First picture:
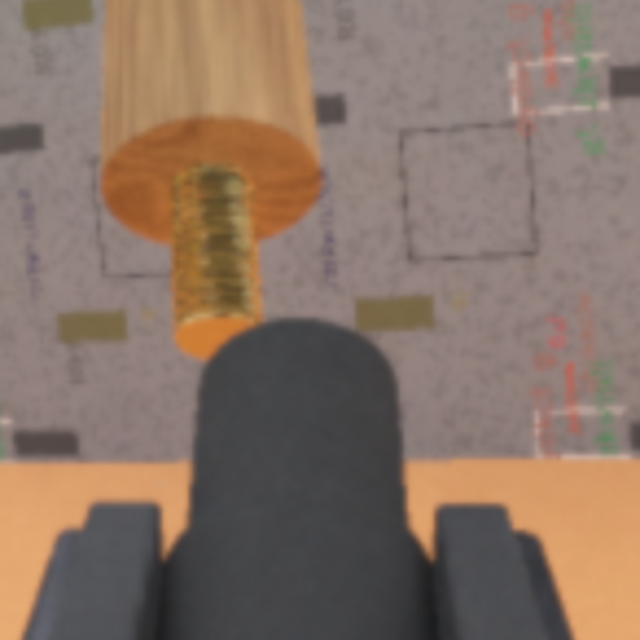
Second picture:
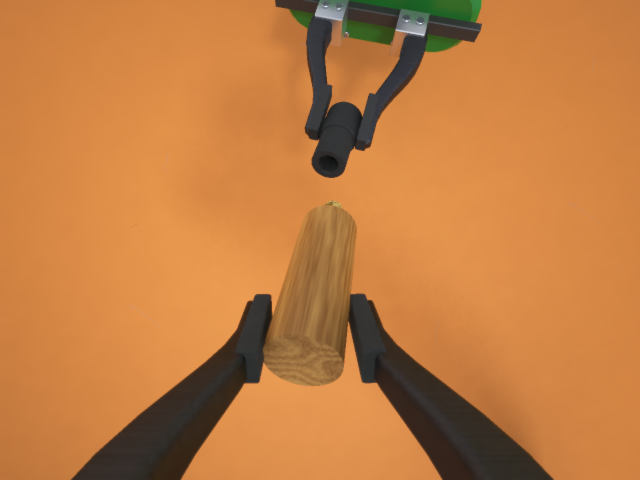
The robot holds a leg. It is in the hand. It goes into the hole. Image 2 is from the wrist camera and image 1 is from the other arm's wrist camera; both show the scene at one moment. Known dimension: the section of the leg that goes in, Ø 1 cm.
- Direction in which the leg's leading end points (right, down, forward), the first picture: [0.06, 0.85, -0.53]
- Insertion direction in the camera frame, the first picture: [-0.02, 0.62, -0.79]
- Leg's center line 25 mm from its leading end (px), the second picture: (327, 235)
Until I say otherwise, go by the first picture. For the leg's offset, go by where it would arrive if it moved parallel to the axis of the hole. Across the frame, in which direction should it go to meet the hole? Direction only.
right
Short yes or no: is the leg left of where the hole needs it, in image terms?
Yes
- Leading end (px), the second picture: (333, 208)
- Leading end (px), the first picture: (218, 339)
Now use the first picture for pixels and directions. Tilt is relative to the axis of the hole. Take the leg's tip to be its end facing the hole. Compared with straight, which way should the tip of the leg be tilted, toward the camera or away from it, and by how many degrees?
Toward the camera, 19.8°
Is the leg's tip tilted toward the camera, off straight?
No.
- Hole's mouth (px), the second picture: (327, 165)
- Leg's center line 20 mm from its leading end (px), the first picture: (211, 188)
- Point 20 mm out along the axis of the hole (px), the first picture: (298, 261)
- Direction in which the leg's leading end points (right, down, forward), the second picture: [0.16, -0.57, 0.81]
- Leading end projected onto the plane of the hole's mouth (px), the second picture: (341, 182)
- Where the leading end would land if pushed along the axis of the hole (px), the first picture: (209, 470)
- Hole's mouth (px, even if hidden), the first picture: (298, 393)
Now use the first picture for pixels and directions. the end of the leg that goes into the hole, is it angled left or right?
right
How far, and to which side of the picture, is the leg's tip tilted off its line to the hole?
5.2° to the right
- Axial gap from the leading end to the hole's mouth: 20 mm
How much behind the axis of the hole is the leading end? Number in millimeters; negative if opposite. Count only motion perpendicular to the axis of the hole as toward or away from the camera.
10
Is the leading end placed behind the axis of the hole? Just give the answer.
Yes
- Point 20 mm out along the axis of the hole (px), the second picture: (318, 191)
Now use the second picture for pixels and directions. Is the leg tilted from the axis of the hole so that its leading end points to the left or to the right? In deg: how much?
2.0 degrees left
